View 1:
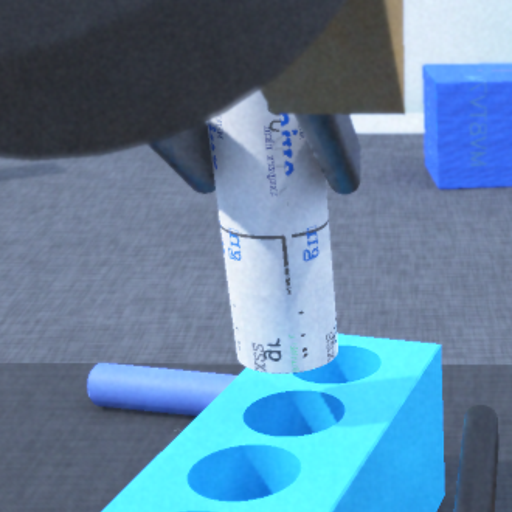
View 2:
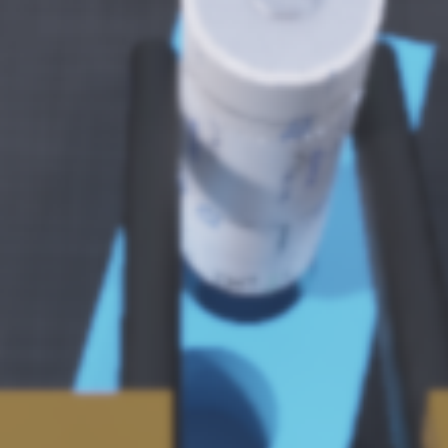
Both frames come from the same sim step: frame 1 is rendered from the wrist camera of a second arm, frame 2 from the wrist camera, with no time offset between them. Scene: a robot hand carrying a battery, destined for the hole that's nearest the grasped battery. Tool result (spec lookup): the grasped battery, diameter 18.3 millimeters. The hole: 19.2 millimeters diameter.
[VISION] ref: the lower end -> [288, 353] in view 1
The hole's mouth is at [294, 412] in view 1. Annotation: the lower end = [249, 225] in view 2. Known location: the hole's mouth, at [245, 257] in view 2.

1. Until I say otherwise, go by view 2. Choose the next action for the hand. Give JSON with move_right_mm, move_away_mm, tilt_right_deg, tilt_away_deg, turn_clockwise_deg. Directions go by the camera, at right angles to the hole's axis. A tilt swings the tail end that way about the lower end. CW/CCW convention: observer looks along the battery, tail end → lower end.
{"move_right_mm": 0.0, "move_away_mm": -0.3, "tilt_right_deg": 0, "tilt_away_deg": 0, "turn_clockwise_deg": 0}
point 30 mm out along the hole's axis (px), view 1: [278, 263]
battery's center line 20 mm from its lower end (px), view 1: [277, 250]
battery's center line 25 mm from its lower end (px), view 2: [259, 154]
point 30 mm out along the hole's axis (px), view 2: [256, 178]
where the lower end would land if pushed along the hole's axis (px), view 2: [245, 255]
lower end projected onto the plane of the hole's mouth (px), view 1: [294, 411]
